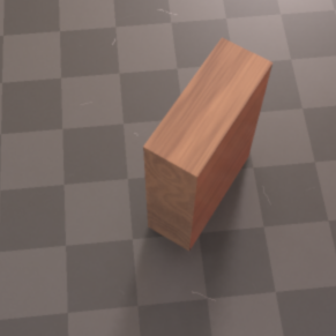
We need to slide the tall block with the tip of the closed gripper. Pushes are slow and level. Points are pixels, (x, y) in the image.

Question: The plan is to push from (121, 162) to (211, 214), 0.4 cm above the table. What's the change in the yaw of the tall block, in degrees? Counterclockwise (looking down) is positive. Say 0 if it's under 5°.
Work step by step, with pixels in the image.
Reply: In the image, it goes mostly right.
The center of mass is at (204, 152). Projected to the push's height, it's at (200, 187).
The push's line passes below the center of mass.
Pushing right, below the center of mass, turns it counterclockwise.
Answer: 49
